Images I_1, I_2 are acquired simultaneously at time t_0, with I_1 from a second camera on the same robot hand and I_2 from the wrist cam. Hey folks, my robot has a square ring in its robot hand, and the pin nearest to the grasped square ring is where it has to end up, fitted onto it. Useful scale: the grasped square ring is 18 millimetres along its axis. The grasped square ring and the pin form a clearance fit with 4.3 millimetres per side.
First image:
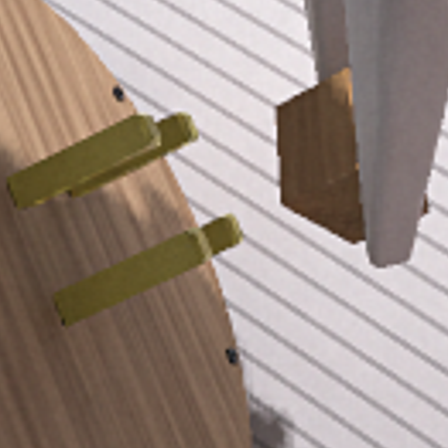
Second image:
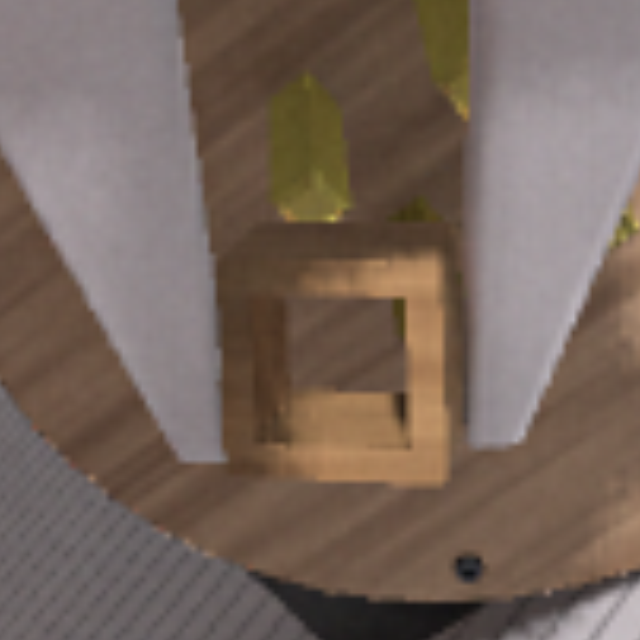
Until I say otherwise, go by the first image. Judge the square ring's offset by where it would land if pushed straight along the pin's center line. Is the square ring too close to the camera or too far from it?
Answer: Too far
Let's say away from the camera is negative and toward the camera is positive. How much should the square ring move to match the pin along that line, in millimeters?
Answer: +3.5 mm
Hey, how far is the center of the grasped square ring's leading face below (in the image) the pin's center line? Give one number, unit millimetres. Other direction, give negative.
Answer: -2.8
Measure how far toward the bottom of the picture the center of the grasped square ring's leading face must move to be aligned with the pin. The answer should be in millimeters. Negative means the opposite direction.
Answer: +2.8
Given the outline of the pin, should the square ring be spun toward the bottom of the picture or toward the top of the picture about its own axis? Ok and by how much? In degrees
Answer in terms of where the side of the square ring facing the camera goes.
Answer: 35.9° down
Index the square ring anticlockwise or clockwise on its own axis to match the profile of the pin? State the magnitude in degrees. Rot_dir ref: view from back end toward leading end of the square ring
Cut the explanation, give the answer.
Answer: 35.9° anticlockwise
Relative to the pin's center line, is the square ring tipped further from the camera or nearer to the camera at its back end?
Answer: nearer
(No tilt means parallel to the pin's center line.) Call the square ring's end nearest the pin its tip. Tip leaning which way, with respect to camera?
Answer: Away from the camera.
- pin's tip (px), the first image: [203, 242]
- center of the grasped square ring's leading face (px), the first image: [314, 175]
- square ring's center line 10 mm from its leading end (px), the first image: [354, 156]
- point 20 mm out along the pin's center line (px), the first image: [293, 200]
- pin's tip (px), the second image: [311, 209]
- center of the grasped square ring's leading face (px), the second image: [357, 322]
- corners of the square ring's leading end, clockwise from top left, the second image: [251, 220], [459, 221], [465, 426], [260, 419]
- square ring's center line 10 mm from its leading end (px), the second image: [342, 349]
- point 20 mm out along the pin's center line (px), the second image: [316, 292]
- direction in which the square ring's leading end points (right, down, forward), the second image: [0.25, -0.15, 0.96]
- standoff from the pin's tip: 25.2 mm
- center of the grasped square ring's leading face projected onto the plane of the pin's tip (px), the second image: [346, 215]
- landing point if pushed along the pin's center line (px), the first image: [203, 227]
